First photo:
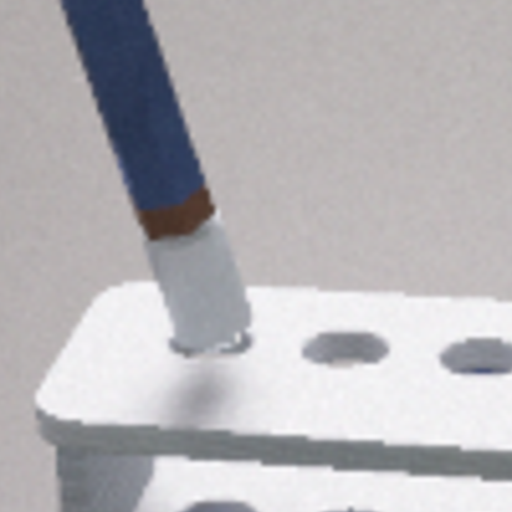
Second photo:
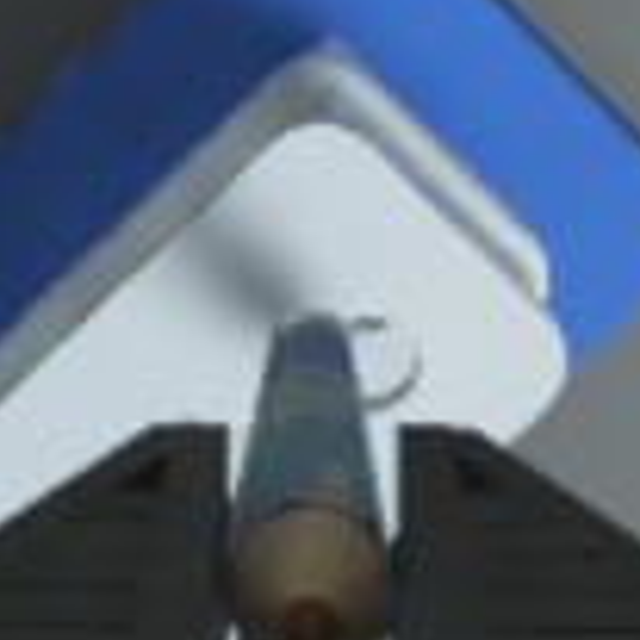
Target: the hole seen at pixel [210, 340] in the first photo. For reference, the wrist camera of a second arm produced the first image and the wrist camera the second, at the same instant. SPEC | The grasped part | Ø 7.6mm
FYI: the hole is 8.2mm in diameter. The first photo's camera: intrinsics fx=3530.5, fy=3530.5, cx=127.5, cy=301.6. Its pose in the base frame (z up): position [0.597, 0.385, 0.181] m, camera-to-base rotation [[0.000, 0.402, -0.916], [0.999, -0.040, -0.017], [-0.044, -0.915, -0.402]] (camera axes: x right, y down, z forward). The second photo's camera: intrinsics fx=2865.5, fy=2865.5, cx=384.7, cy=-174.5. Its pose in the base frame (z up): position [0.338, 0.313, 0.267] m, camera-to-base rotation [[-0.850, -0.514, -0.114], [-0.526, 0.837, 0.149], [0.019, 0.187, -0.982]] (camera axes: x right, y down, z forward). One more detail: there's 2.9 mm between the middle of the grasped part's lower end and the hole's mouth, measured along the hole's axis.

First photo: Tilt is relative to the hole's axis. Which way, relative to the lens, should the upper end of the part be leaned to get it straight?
Away from the lens
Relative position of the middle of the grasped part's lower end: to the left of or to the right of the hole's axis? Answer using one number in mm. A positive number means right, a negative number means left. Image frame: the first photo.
0.7
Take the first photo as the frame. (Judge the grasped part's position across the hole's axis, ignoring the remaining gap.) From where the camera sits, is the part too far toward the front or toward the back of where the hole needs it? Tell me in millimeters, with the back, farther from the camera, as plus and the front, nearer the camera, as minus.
-4.8 mm
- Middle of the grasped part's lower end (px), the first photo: (217, 333)
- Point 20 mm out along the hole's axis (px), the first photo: (203, 145)
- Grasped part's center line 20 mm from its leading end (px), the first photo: (156, 157)
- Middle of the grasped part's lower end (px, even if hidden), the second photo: (313, 355)
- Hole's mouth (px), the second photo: (367, 364)
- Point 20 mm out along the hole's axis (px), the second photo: (371, 462)
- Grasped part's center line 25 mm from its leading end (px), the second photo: (313, 381)
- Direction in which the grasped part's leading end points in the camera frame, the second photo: [-0.02, 0.11, 0.99]
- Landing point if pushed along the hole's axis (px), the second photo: (314, 342)
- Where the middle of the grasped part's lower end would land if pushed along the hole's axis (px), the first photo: (218, 361)
